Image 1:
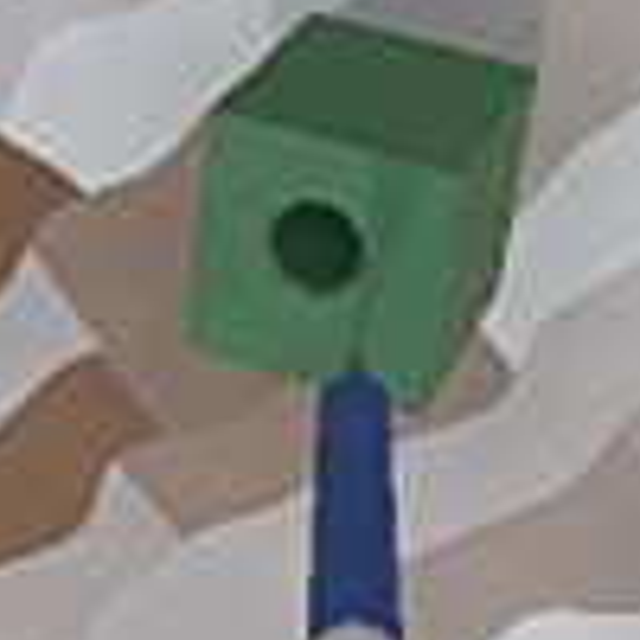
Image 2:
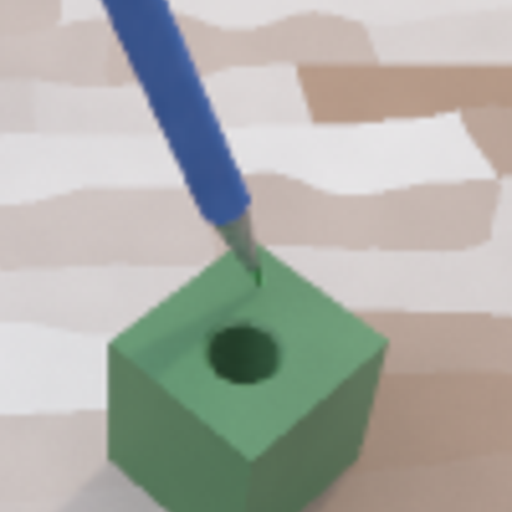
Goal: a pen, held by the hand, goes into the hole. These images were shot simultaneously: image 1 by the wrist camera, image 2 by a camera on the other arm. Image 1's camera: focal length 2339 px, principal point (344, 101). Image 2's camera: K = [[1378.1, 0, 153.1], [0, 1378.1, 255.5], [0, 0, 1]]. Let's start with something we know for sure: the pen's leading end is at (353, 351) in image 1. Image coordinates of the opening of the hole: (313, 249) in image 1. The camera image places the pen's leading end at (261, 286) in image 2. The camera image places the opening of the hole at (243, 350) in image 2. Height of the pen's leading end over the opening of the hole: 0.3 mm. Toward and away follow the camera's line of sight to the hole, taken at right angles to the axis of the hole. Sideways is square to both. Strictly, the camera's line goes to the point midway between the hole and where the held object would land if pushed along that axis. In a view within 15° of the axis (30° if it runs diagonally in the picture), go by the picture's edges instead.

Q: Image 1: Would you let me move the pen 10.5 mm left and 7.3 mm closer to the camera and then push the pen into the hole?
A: Not yet. Swing the pen's back end 10° left and 19° farther from the camera, pivoting on its leading end. Then make that move, and guide it straight in.
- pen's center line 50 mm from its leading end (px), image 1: (354, 522)
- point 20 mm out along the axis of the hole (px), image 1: (248, 328)
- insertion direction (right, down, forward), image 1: [0.33, -0.36, 0.87]
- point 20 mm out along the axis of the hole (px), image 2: (254, 265)
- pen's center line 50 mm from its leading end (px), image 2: (153, 45)
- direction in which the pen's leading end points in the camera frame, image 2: [0.34, 0.65, 0.68]
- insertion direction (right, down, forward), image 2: [-0.02, 0.65, 0.76]
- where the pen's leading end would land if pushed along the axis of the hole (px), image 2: (261, 287)
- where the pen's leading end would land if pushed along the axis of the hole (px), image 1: (354, 349)
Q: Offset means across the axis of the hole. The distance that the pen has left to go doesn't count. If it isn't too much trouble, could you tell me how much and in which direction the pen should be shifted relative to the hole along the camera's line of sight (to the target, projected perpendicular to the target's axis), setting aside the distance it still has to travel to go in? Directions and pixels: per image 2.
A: 12.7 mm toward the camera
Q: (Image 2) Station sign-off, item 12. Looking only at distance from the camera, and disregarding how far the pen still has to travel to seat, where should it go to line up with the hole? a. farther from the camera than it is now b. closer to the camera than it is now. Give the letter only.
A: b
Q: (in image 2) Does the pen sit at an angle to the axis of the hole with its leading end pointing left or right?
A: right
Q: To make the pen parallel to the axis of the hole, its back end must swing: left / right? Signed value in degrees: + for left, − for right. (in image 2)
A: -21
